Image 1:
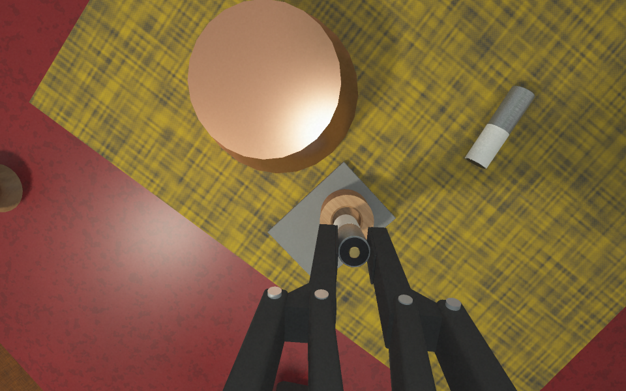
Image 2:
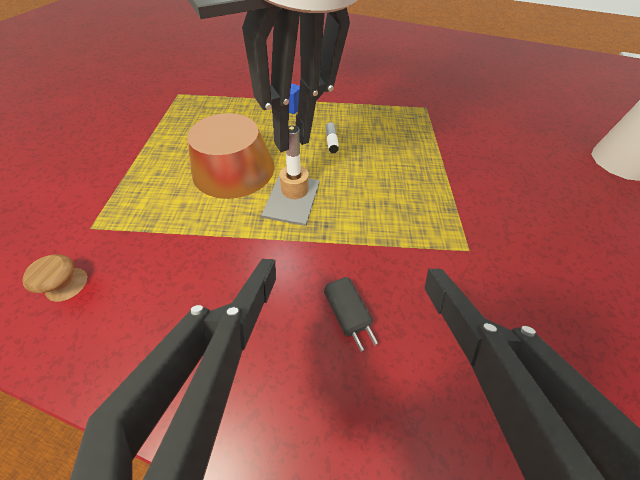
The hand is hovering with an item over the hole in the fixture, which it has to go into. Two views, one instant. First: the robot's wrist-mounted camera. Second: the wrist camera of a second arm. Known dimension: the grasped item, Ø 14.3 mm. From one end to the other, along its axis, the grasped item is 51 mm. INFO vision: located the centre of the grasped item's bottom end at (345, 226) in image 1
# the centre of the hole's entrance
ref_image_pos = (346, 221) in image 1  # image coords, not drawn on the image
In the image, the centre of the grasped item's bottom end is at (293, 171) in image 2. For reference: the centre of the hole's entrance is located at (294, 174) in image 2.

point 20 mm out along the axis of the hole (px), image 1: (348, 230)
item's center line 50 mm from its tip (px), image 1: (354, 251)
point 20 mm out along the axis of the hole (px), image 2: (293, 159)
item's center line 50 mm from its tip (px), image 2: (291, 129)
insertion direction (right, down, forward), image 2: [-0.03, 0.57, 0.82]
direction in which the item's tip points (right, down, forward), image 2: [-0.04, 0.60, 0.80]
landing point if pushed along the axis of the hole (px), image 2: (294, 175)
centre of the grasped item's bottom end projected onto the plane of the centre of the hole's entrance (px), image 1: (345, 224)
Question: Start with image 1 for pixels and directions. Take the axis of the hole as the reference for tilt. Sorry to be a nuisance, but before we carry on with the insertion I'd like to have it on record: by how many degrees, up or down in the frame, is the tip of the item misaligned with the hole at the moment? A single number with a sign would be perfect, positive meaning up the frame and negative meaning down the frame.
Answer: -2°
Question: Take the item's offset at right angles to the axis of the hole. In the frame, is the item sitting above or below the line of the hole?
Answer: Below
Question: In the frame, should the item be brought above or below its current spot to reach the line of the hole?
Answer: Above
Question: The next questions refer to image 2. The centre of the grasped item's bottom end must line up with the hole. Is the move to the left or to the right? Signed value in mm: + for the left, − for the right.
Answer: 0
